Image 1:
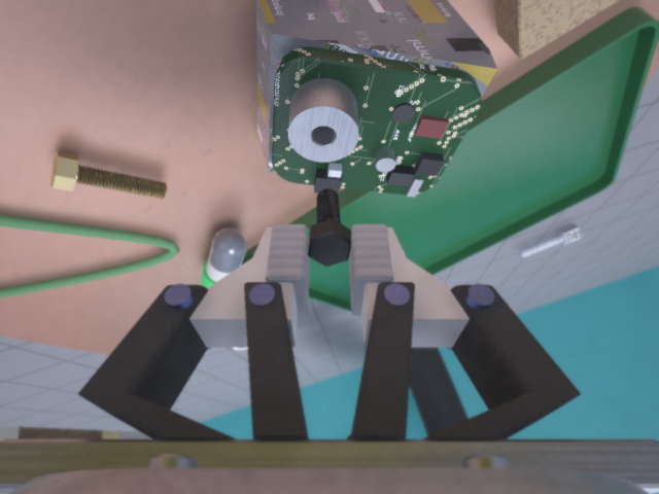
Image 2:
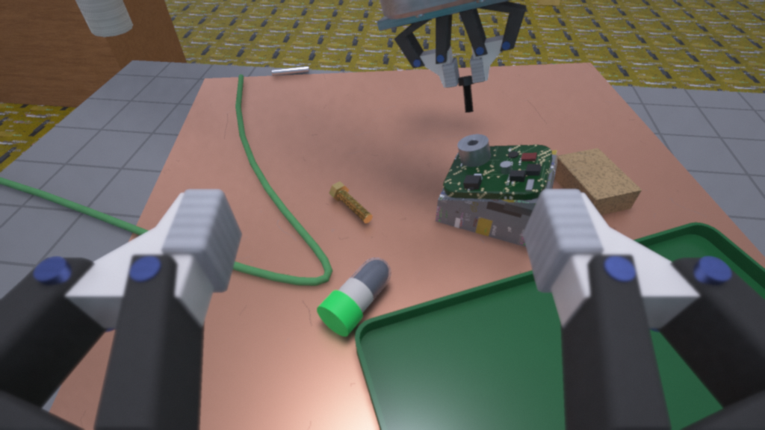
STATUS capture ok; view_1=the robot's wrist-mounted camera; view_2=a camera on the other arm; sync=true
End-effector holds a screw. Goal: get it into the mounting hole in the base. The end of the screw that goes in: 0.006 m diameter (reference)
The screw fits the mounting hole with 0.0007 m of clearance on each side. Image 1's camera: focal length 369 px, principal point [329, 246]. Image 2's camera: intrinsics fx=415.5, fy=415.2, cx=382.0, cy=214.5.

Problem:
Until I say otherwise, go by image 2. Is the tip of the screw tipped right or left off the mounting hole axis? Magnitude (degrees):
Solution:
5 deg left
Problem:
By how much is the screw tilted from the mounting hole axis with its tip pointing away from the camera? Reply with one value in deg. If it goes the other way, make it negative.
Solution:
-18
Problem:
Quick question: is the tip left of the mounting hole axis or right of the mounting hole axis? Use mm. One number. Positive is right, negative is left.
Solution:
1.3
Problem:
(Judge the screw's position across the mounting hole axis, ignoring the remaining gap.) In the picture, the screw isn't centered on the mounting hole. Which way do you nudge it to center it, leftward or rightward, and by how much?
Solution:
Leftward, 1.3 mm
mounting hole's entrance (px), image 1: [323, 136]
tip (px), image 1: [327, 197]
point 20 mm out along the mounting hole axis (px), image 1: [322, 186]
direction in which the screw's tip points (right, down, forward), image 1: [-0.03, -0.63, 0.78]
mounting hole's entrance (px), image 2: [472, 142]
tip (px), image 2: [469, 111]
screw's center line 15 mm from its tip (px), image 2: [467, 88]
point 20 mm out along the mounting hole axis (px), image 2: [468, 117]
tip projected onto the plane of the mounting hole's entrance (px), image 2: [474, 142]
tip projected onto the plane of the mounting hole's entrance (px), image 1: [327, 137]
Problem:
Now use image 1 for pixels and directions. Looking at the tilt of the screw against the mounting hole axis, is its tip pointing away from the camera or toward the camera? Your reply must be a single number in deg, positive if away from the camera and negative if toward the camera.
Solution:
19
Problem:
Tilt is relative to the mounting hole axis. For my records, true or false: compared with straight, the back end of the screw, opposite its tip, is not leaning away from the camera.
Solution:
True
